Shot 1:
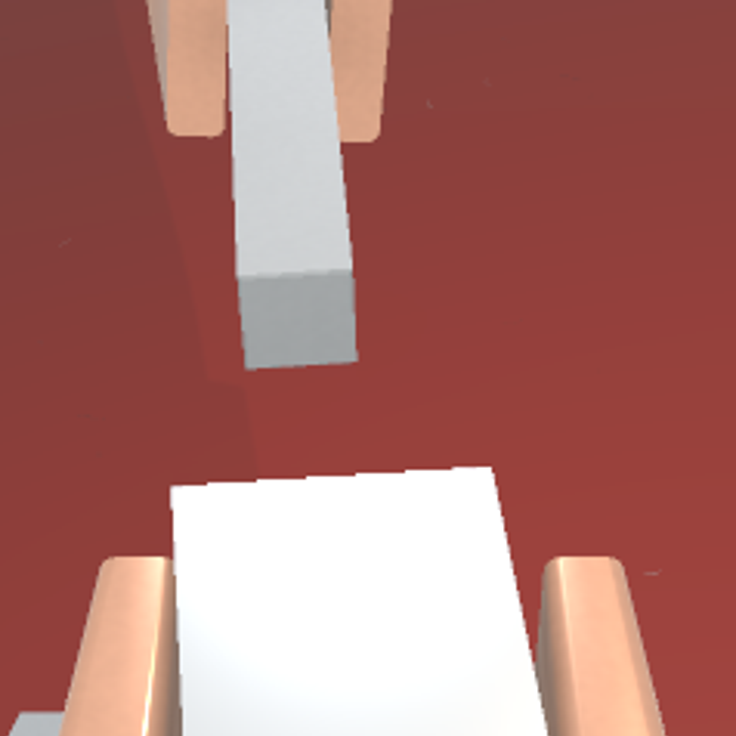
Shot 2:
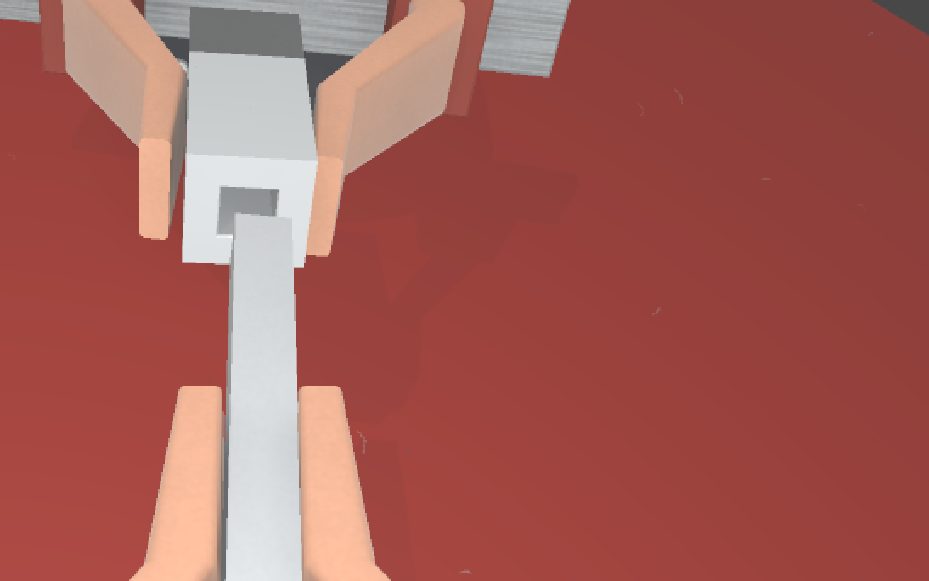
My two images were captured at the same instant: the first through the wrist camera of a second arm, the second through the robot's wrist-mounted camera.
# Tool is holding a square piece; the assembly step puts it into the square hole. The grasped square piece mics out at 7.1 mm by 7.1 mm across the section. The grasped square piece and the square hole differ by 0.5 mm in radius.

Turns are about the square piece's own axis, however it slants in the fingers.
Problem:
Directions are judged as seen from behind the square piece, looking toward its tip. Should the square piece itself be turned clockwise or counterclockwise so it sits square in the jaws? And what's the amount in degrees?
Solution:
counterclockwise, 6 degrees
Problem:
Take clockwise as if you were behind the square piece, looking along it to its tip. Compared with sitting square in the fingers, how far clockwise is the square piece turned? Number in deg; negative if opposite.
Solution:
6
